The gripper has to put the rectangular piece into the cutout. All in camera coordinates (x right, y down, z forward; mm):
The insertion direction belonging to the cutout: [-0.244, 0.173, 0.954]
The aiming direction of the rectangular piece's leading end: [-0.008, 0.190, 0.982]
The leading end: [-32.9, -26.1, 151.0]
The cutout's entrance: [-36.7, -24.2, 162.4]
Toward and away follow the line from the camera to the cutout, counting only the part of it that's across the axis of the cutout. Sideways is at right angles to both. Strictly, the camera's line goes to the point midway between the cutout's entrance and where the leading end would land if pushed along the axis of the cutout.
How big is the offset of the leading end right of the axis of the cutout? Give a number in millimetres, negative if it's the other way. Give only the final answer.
0.9
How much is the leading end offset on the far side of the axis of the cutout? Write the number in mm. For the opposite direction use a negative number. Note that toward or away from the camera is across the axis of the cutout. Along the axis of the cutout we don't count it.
-0.1
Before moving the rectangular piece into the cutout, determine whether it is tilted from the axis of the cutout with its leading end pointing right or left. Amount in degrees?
Right, 13.7°
